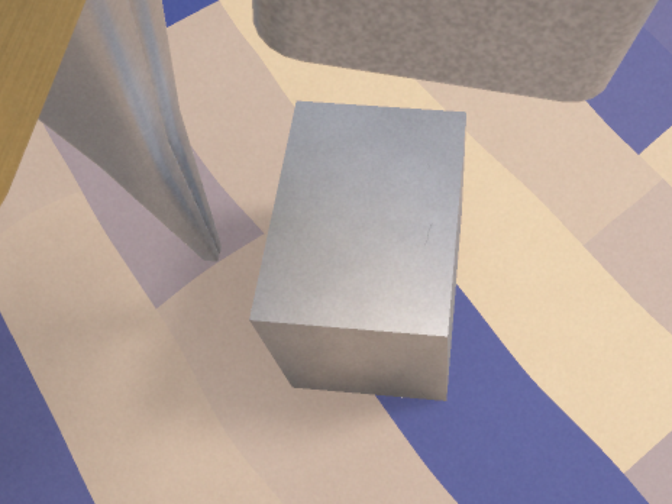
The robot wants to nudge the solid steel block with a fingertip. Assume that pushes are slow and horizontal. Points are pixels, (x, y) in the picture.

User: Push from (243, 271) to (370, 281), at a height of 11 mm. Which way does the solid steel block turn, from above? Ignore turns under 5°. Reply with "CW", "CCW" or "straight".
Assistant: straight
